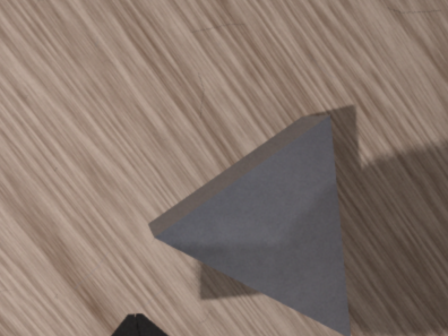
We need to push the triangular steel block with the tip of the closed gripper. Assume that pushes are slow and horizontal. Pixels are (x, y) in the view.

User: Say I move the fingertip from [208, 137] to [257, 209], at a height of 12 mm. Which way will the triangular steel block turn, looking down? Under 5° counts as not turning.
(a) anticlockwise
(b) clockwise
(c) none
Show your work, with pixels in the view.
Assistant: In the view, it goes mostly down.
The center of mass is at [267, 226].
The push's line passes through the center of mass.
Pushing down, through the center of mass, slides it with almost no turn.
Answer: c
